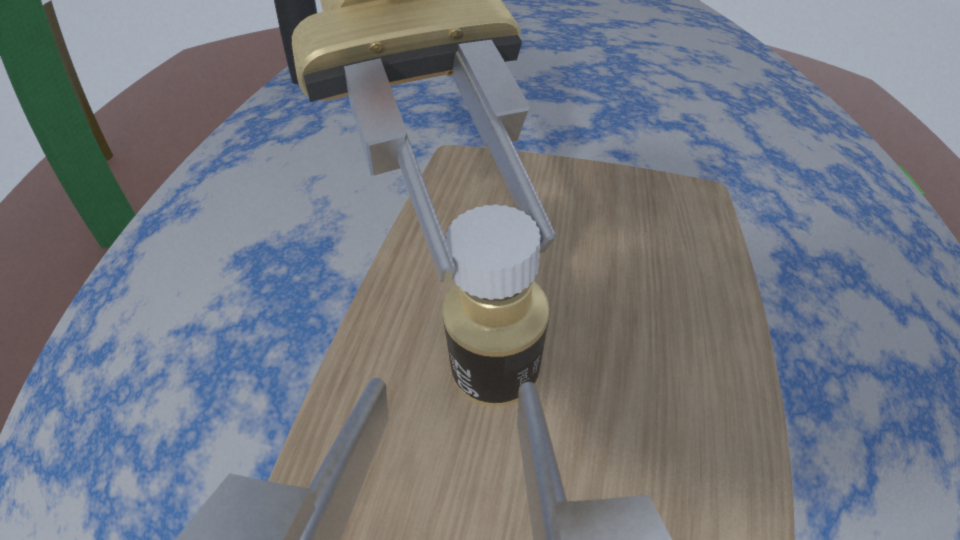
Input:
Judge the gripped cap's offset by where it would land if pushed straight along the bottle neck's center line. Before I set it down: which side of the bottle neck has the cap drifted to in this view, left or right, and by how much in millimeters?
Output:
Left, 0.6 millimeters
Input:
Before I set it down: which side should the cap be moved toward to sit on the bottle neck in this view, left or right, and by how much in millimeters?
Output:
Right, 0.6 millimeters
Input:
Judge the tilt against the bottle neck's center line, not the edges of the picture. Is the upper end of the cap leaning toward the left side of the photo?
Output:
Yes
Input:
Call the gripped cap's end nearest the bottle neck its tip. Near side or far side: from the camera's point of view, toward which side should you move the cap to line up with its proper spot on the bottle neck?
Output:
Far side
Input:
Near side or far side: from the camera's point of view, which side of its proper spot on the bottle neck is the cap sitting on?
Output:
Near side
